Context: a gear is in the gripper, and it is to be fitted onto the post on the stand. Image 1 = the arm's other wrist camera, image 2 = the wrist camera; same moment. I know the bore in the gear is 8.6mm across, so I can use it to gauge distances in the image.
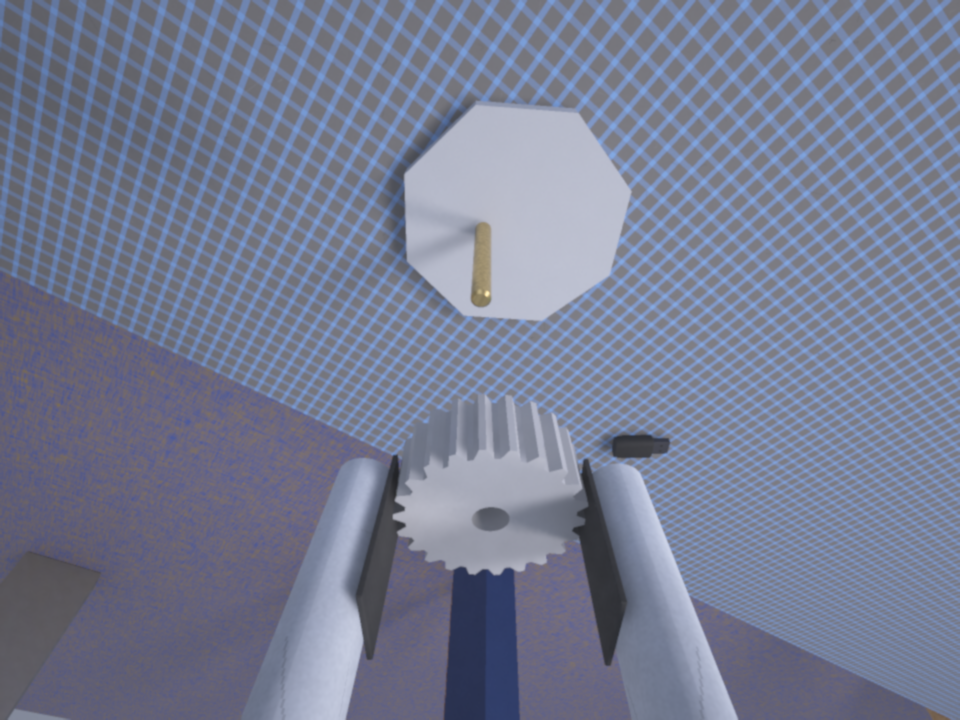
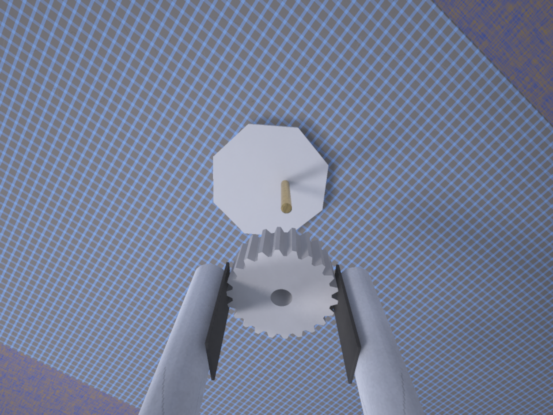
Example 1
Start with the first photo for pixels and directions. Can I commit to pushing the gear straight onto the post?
No. Swing the gear's tail end 4° further from the camera, pivoting on its leading end. Move the gear 3.3 mm to the left. Then slide it straight on.
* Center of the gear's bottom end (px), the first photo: (488, 461)
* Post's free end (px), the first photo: (480, 300)
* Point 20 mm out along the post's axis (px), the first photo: (479, 329)
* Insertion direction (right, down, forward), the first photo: [0.02, -0.62, 0.79]
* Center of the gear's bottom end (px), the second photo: (282, 270)
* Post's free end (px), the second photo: (286, 209)
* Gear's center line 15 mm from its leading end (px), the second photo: (281, 293)
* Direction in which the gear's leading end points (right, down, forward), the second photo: [0.05, -0.40, 0.91]
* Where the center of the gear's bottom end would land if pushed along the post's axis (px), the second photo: (281, 208)
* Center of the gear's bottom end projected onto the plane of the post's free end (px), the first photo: (489, 300)
